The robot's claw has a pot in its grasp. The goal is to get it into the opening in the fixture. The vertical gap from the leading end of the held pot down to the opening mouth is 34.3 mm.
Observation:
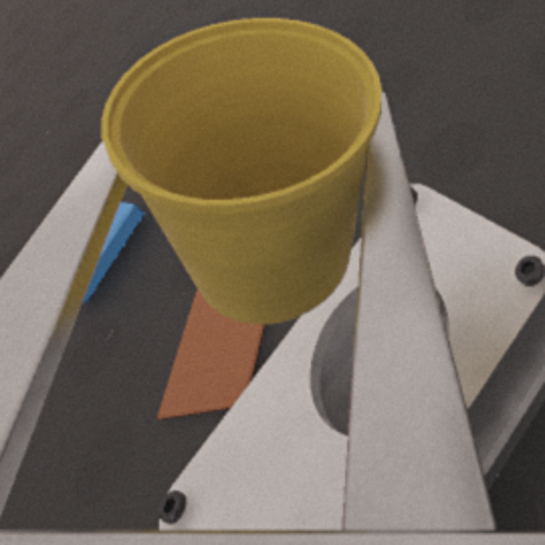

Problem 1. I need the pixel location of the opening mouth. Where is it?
[377, 348]
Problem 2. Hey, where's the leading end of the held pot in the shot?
[273, 254]
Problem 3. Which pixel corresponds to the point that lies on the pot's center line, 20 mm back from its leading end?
[262, 191]
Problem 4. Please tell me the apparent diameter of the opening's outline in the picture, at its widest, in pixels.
177 px
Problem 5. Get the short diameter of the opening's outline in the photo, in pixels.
125 px
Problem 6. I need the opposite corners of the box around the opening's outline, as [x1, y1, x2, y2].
[309, 271, 449, 437]
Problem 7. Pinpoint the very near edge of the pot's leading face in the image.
[319, 305]
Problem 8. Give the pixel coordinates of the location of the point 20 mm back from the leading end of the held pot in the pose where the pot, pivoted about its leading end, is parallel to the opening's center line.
[210, 205]
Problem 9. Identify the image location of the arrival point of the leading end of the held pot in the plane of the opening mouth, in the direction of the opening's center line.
[363, 323]
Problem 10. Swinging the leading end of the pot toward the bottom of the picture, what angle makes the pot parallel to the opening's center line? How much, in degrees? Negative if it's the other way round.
-23
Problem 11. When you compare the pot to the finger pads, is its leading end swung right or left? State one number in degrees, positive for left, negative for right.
0
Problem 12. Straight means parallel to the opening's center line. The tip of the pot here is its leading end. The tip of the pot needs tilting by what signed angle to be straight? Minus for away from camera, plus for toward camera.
+22°
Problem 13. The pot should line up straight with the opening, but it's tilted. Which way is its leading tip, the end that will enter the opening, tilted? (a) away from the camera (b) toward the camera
a
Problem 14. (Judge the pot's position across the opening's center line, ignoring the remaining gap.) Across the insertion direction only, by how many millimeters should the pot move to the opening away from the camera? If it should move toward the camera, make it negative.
-8 mm
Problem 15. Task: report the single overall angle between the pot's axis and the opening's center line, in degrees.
32 degrees
